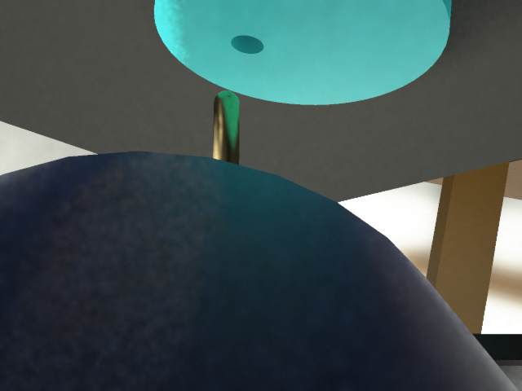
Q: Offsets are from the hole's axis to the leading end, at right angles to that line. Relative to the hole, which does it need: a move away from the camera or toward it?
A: toward

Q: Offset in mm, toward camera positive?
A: -15.2 mm

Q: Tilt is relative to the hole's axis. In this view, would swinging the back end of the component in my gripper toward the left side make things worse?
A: No

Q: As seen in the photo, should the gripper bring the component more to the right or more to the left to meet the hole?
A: It should bring it more to the right.

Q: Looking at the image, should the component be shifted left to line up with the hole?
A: No
